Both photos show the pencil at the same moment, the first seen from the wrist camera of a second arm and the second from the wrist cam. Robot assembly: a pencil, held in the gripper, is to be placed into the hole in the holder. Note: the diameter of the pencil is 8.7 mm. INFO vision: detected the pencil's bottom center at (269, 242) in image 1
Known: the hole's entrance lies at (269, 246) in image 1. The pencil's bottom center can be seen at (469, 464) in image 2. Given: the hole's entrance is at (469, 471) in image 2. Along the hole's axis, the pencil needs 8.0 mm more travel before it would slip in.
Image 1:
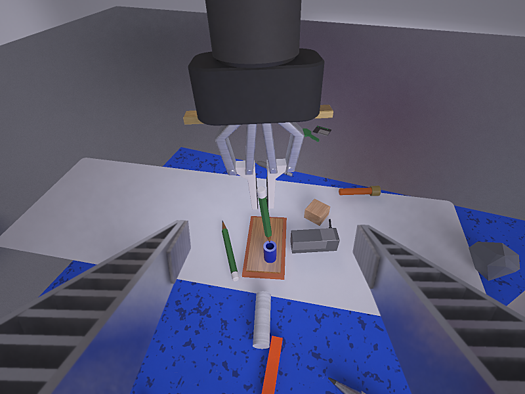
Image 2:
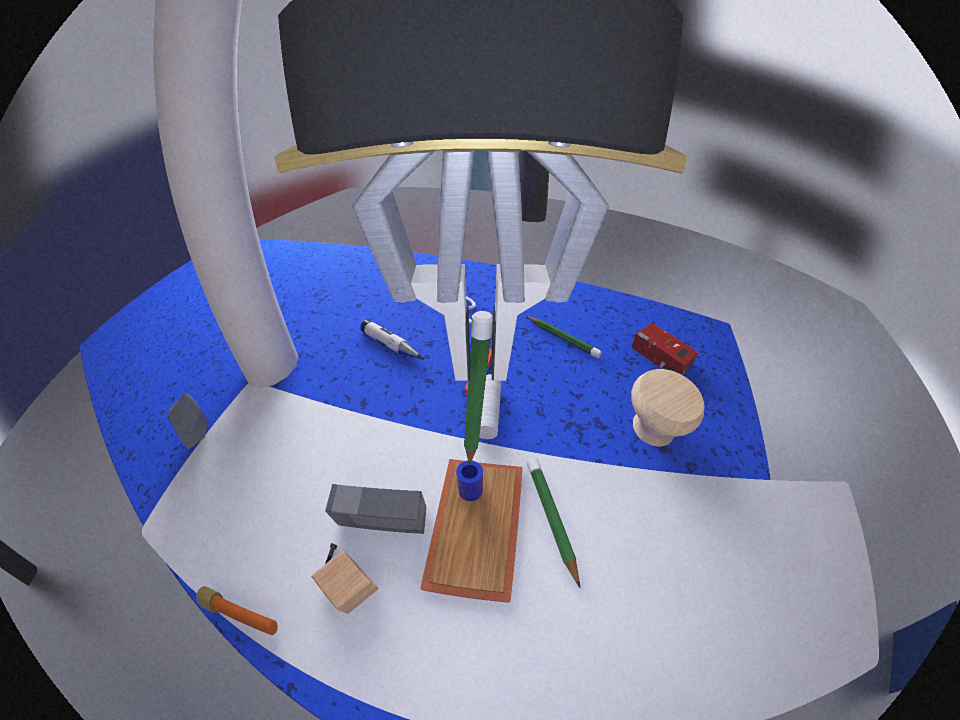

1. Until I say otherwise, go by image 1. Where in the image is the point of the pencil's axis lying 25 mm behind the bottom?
(267, 231)
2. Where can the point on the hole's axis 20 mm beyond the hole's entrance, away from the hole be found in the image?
(269, 236)
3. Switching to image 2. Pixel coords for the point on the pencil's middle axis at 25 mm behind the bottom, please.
(471, 437)
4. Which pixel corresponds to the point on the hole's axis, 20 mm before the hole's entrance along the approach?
(468, 453)
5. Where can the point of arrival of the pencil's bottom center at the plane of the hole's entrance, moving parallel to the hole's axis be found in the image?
(469, 471)
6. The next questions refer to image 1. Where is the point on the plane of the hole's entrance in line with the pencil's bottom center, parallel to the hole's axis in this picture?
(269, 246)
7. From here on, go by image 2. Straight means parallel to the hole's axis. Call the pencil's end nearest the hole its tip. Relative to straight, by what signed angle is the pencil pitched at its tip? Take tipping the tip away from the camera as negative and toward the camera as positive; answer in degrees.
+4.2°
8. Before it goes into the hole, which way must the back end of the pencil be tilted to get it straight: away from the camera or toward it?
The back end must be tilted 4.2° toward the camera.
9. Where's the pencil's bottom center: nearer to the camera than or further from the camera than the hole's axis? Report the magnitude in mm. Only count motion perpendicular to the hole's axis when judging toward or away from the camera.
Further, 0.1 mm
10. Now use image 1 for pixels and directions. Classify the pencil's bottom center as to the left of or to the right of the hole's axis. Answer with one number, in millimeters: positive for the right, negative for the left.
-0.1
